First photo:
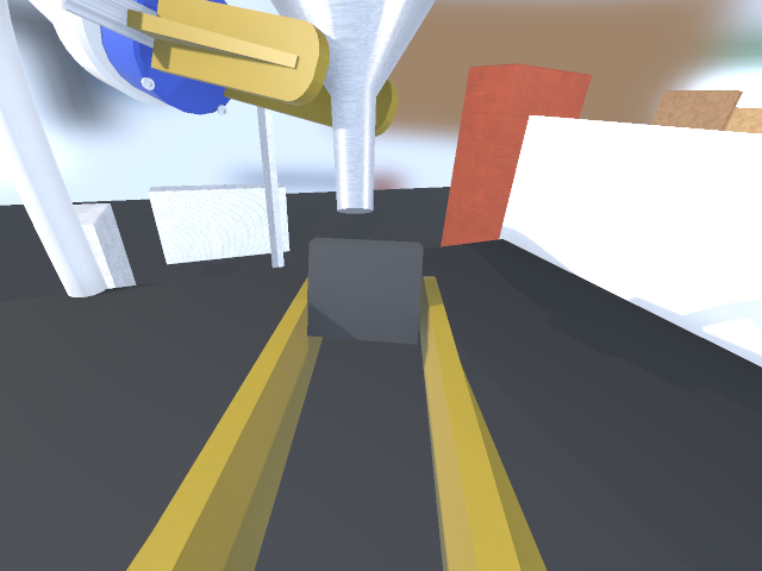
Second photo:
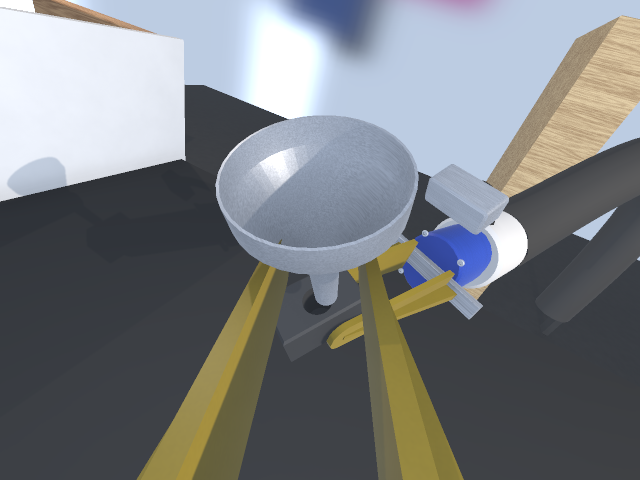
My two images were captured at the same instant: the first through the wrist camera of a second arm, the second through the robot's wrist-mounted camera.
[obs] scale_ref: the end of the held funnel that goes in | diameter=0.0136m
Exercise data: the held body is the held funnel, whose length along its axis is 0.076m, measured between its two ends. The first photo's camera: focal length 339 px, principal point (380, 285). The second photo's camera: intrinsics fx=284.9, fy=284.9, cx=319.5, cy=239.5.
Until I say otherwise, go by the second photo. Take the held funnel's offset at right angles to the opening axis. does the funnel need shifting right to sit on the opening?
no
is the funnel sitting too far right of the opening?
yes
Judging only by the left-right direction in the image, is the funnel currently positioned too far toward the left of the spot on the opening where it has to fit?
No
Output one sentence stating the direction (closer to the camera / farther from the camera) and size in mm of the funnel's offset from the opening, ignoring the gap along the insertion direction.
The funnel is 3.2 mm closer to the camera.
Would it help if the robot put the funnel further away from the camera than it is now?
Yes
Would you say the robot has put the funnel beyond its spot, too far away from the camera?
No
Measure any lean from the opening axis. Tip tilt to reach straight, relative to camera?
3° toward the camera.
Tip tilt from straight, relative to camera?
3° away from the camera.
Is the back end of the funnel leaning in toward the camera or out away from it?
toward
